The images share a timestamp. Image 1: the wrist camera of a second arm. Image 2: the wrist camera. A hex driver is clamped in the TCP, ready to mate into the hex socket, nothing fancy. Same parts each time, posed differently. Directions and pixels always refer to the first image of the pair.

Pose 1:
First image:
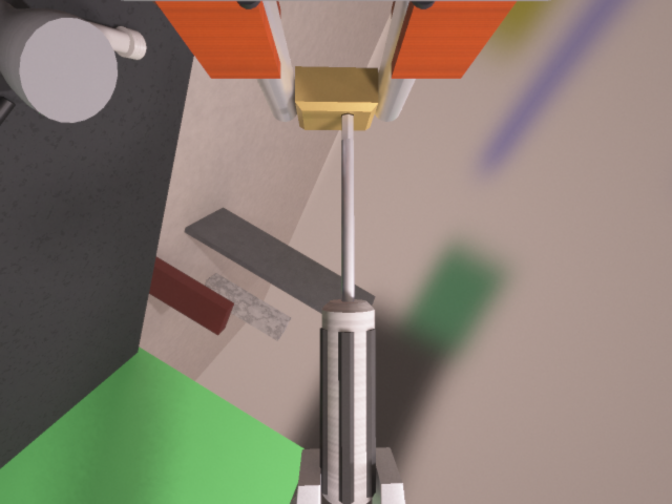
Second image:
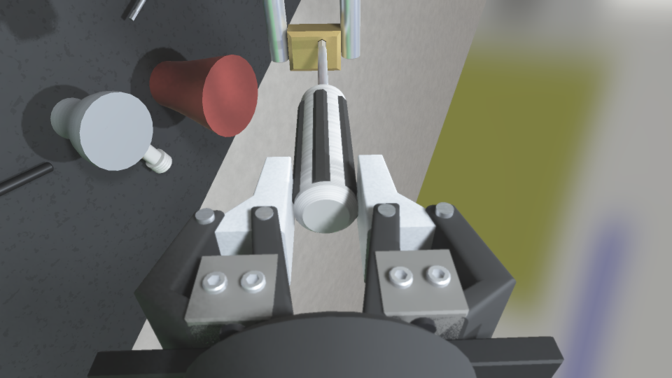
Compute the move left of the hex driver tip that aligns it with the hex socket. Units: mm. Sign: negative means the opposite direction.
0.0
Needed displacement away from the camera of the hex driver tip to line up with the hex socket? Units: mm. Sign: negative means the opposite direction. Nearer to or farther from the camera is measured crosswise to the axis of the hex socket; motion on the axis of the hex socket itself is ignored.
0.0

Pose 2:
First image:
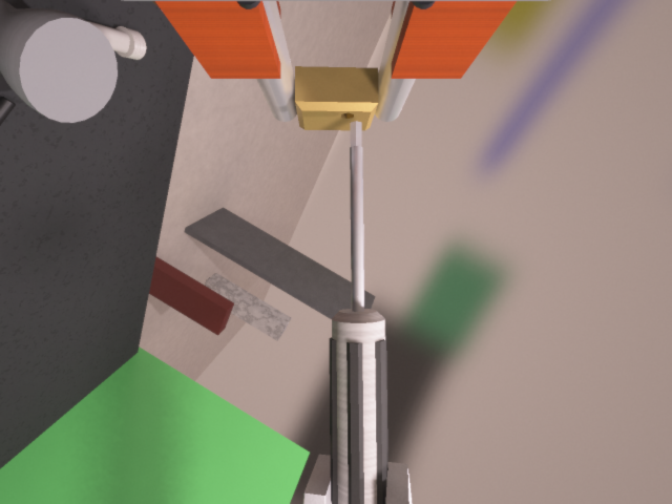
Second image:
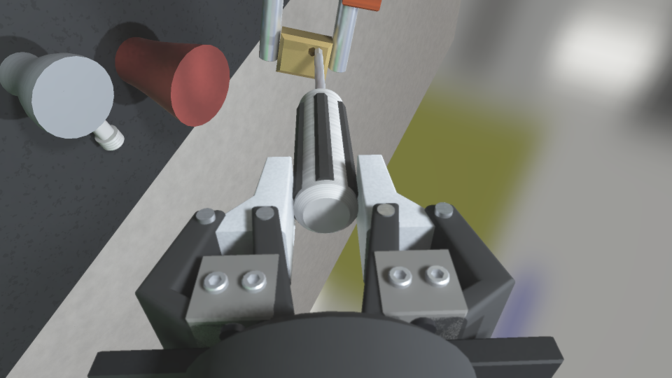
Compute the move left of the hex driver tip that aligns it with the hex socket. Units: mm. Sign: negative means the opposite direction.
3.3
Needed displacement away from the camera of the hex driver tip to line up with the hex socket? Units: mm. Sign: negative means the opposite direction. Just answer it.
1.7

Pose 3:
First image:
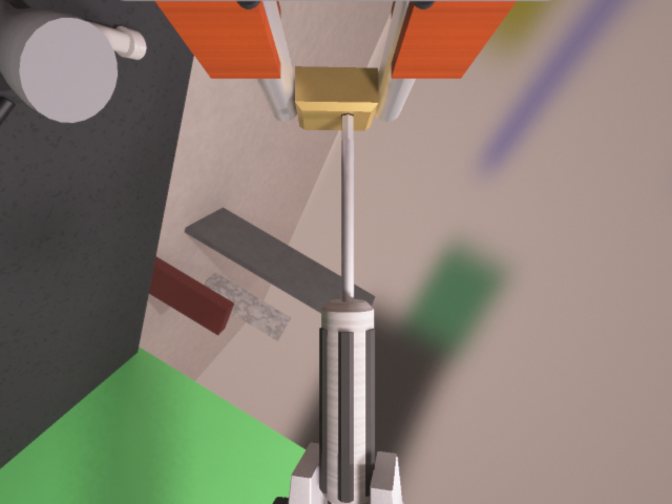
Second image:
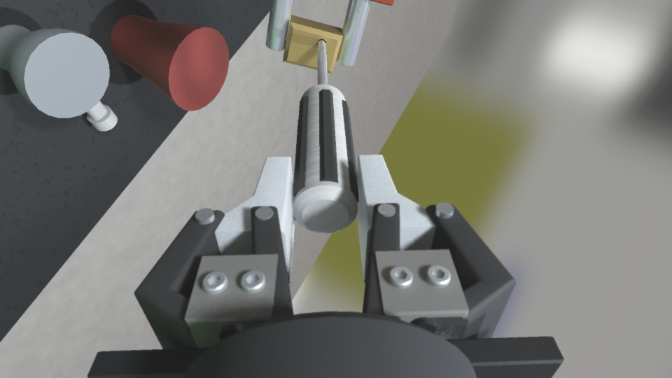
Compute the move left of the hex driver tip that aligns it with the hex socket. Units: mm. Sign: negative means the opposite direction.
0.0
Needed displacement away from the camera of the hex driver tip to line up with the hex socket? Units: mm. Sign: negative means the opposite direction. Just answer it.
-0.3
